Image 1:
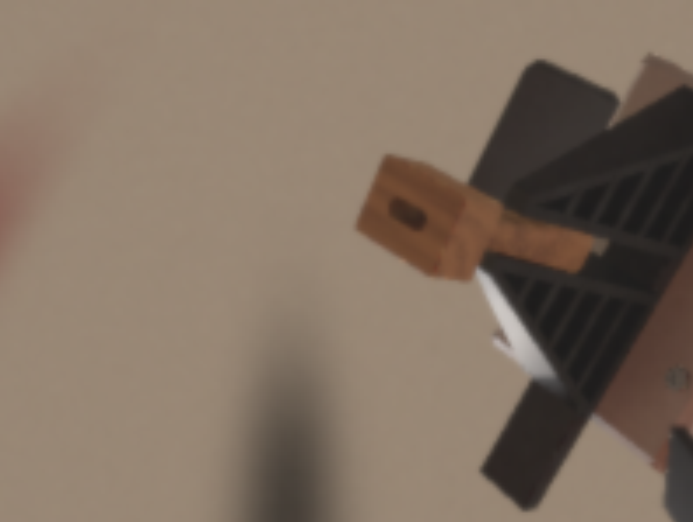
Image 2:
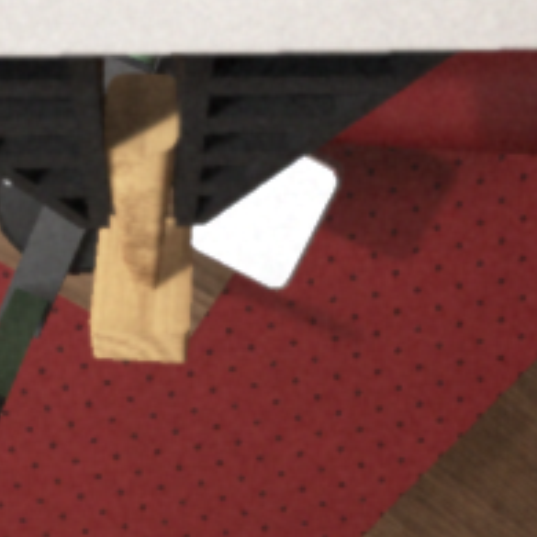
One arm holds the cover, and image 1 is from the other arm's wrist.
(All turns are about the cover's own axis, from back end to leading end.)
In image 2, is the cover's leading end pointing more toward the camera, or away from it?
Away

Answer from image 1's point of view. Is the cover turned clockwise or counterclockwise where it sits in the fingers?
Counterclockwise

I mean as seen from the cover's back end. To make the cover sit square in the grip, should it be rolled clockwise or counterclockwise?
Counterclockwise

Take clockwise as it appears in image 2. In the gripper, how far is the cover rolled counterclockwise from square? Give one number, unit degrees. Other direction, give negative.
-5
